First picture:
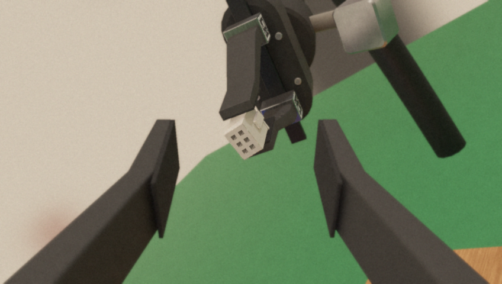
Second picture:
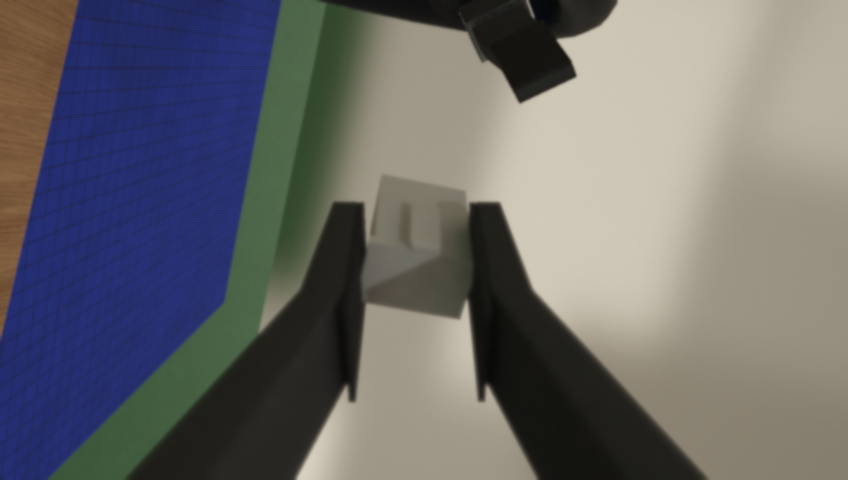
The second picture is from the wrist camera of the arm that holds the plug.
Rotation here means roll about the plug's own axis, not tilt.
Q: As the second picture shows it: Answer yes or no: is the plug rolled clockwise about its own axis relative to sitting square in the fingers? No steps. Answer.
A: Yes
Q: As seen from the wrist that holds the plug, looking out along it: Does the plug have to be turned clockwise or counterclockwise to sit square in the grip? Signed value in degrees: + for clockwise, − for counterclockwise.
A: -12
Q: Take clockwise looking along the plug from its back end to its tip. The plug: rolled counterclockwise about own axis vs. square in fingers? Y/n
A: No
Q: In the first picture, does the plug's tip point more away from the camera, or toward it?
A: Toward
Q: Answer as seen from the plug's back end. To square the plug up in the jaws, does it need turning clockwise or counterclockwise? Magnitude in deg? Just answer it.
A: 12 degrees counterclockwise
